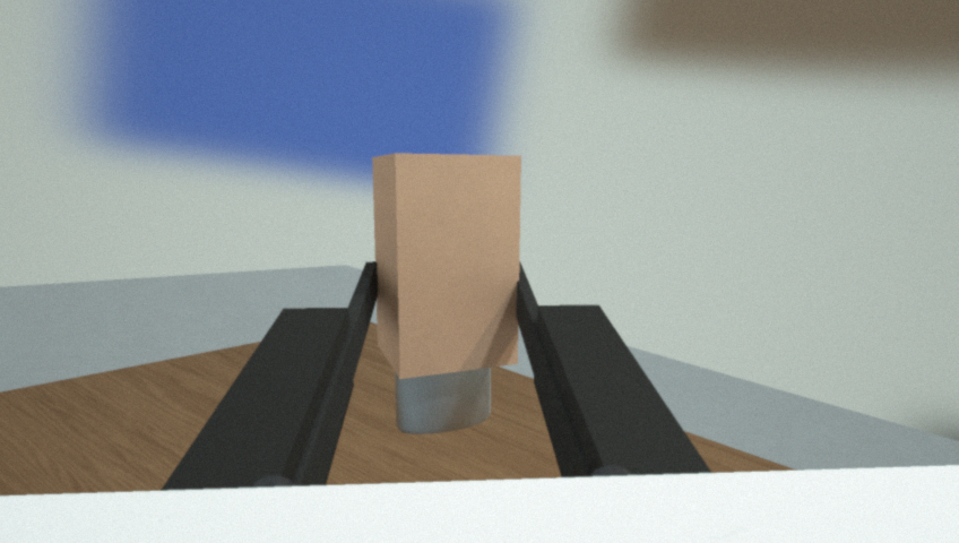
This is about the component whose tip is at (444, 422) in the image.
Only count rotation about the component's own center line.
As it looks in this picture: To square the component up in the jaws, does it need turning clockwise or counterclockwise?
clockwise
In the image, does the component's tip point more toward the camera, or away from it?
away
